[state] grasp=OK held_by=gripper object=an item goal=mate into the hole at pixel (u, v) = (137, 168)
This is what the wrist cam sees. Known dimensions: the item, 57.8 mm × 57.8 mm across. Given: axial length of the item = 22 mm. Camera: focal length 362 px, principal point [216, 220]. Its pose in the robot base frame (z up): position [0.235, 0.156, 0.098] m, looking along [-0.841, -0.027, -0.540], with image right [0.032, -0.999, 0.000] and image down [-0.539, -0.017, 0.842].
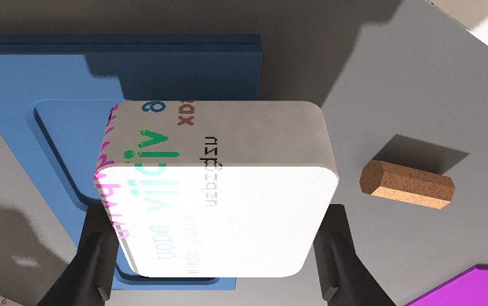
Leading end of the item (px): [216, 175]
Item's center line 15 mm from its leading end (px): [216, 213]
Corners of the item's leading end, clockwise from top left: [102, 99], [329, 99], [290, 224], [141, 224]
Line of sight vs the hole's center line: 50 deg
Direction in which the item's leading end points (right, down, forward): [0.00, -0.83, 0.56]
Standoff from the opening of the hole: 14 mm
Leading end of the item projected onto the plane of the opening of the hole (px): [216, 143]
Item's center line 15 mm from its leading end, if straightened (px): [216, 214]
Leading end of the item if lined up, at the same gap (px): [132, 198]
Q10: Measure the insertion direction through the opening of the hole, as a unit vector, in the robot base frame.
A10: [0.00, 0.00, -1.00]
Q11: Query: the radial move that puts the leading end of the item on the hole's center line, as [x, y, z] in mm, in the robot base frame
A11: [-13.9, 28.8, 0.0]
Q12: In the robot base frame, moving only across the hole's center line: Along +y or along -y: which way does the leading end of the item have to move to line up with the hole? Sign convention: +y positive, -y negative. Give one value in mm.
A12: 29
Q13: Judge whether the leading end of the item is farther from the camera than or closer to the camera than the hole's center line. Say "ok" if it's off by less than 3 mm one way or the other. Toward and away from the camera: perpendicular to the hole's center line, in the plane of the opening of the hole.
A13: Closer
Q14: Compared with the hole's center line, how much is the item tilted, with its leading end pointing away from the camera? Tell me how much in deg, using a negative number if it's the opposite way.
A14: 1
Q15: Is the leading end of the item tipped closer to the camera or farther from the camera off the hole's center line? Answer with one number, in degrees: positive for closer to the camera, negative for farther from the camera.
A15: -1
